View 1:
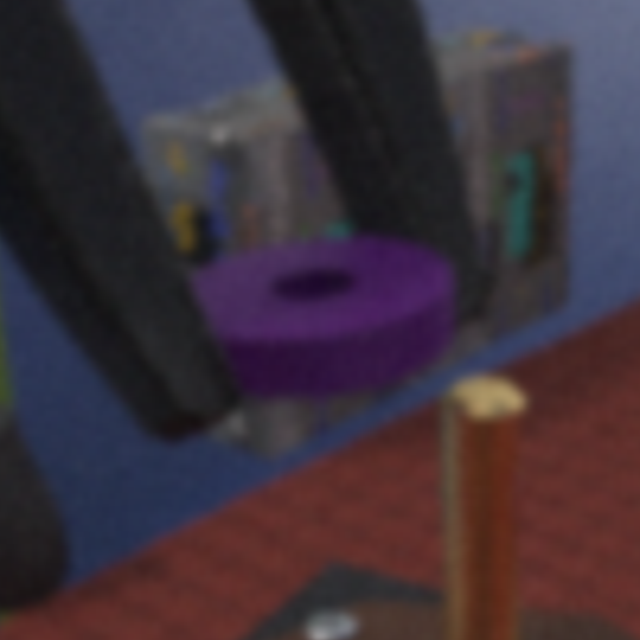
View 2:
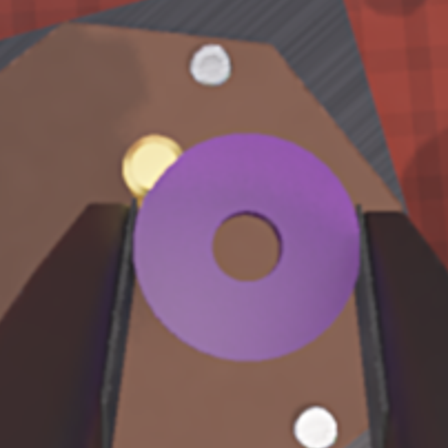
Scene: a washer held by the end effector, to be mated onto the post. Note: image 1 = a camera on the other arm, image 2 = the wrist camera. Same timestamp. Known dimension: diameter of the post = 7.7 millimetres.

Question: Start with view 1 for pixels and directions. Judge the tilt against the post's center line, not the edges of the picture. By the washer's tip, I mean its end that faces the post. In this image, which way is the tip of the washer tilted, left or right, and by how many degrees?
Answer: Right, 3.1 degrees
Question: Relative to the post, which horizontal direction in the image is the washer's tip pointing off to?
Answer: Right
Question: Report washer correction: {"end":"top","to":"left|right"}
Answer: {"end":"top","to":"right"}
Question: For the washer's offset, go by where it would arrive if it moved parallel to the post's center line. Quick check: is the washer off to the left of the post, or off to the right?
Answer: It's off to the left.
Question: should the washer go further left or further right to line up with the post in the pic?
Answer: further right
